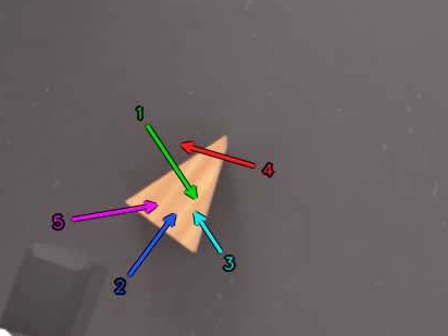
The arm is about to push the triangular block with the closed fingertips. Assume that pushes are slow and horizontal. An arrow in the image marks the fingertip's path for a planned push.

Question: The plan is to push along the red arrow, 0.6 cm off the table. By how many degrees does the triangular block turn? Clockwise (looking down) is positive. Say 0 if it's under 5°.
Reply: -51
